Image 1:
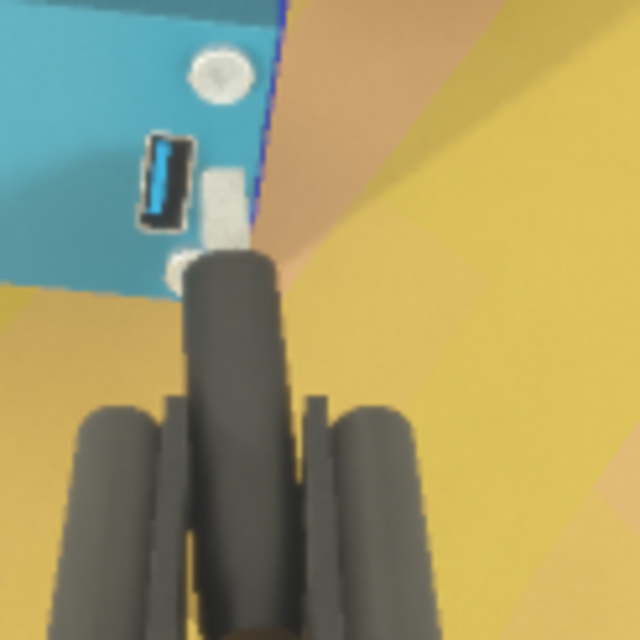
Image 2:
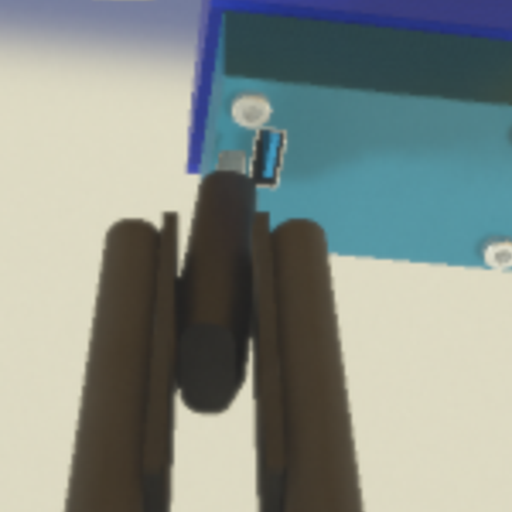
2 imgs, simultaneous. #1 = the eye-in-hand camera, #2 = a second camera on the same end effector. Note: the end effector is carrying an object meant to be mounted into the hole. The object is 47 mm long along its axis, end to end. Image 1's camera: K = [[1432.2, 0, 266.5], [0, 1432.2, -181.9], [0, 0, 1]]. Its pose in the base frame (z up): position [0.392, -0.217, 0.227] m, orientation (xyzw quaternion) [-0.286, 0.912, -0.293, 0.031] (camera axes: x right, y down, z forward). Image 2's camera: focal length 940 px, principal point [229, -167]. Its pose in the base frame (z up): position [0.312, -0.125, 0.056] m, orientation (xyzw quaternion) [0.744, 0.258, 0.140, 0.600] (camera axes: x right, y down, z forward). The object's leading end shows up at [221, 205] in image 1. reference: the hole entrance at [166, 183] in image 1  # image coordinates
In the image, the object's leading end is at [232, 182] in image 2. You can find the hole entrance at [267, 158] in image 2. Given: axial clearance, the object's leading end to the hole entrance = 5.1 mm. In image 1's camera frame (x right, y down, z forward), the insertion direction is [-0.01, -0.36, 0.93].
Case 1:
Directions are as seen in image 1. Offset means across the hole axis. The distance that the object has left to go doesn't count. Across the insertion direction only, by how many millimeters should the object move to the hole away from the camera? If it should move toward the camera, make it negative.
+1.3 mm

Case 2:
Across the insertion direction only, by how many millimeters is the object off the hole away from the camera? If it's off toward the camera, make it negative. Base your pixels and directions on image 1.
-1.3 mm

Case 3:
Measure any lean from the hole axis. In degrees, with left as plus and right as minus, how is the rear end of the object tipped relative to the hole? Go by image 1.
-5°

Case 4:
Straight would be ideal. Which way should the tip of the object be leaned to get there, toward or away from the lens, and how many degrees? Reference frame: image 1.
Away from the lens, 14°

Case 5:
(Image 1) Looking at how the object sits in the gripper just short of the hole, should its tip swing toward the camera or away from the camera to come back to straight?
Its tip should swing 14° away from the camera.
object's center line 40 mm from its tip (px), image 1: [249, 576]
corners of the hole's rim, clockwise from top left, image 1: [150, 135], [193, 139], [181, 230], [140, 226]
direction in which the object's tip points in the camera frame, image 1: [-0.09, -0.58, 0.81]
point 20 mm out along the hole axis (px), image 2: [273, 244]
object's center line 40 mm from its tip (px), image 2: [212, 331]
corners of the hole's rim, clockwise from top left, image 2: [258, 129], [285, 131], [275, 186], [249, 184]
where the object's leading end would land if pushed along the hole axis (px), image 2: [231, 162]
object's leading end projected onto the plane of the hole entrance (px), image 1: [222, 177]

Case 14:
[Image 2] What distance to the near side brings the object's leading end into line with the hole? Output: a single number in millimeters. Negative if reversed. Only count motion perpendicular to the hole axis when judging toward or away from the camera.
0.6
